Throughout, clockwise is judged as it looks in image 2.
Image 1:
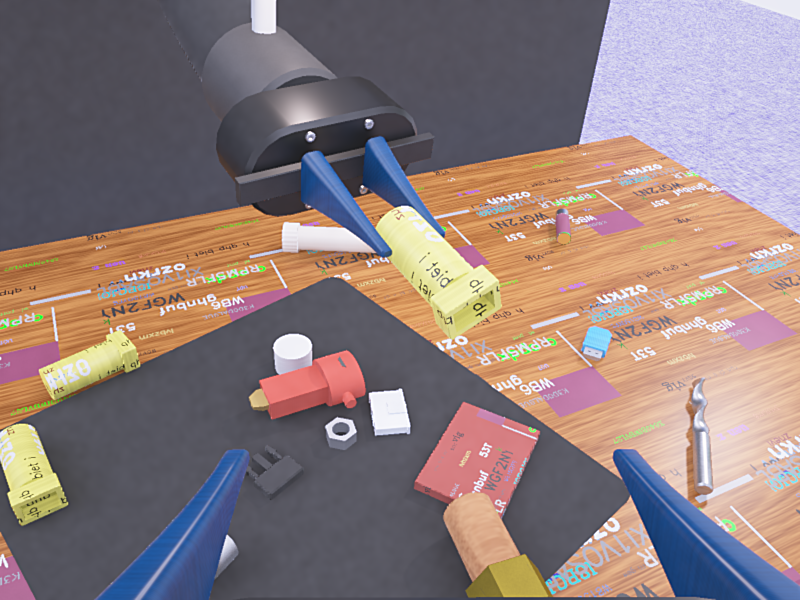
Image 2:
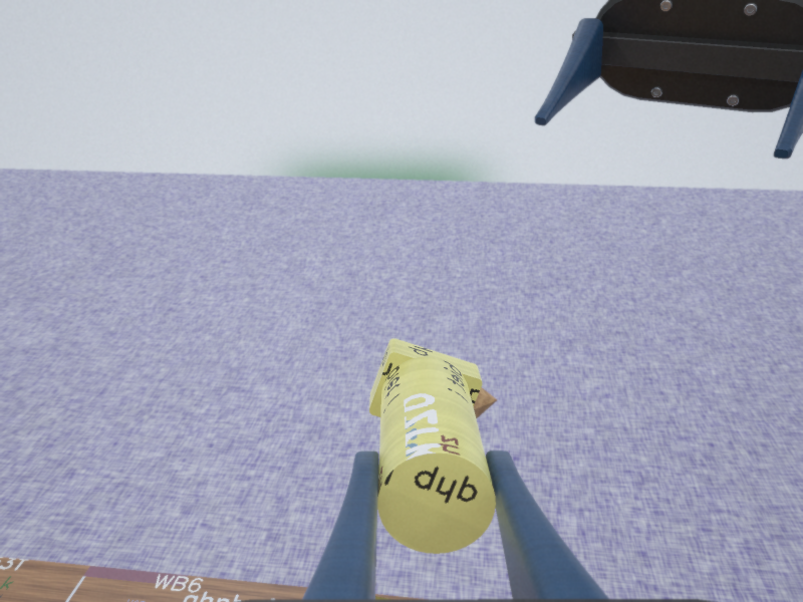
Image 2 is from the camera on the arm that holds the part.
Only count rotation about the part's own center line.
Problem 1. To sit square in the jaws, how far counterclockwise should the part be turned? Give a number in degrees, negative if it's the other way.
19.1

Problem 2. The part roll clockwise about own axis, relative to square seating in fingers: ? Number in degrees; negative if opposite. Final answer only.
19.1

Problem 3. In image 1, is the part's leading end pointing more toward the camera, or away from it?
toward

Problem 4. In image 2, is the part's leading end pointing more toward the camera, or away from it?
away
